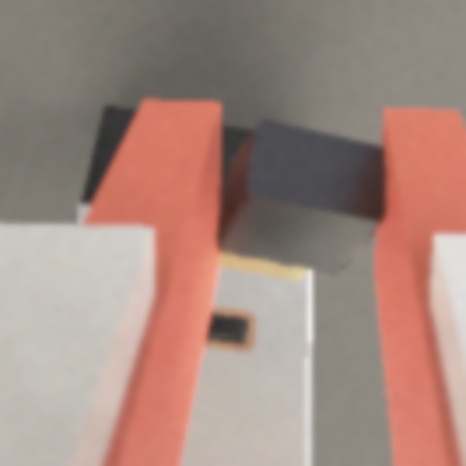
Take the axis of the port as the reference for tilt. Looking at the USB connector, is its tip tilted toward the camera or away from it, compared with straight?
away

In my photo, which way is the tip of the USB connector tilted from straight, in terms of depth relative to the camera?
Away from the camera

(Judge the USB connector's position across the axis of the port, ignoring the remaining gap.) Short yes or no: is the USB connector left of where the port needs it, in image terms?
No

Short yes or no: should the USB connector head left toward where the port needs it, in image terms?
Yes

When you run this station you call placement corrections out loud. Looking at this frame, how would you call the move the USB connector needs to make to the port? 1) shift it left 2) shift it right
1

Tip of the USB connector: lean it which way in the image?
Right

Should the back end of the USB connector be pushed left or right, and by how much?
Left, 6°
